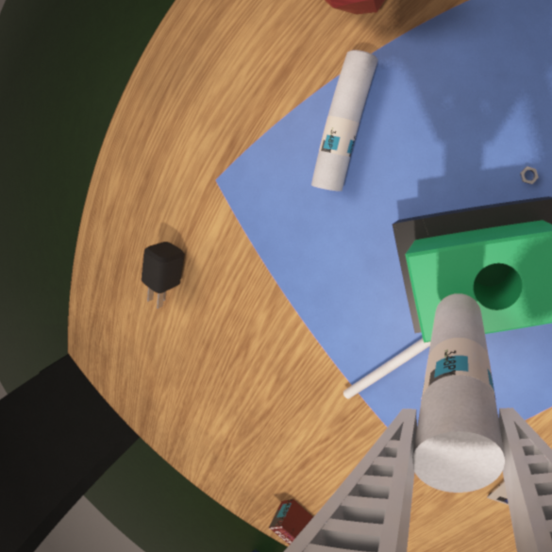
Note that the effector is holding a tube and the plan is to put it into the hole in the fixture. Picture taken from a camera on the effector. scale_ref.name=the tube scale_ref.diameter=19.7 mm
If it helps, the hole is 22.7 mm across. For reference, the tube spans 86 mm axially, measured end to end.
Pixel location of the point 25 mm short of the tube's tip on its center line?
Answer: (458, 340)
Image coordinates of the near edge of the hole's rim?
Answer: (493, 263)
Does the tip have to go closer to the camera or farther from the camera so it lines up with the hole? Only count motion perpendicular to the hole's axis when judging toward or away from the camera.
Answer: closer
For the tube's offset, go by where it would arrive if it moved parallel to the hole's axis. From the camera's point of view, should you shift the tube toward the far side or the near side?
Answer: The near side
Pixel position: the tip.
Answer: (458, 314)
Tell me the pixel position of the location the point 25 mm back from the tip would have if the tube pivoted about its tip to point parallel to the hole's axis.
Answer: (458, 340)
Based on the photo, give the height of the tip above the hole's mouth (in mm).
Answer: 12.7
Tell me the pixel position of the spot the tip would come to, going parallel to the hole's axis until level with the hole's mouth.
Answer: (458, 304)
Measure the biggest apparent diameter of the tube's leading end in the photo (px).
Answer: 41
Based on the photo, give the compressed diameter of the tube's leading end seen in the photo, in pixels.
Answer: 38
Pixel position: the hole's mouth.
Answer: (497, 287)
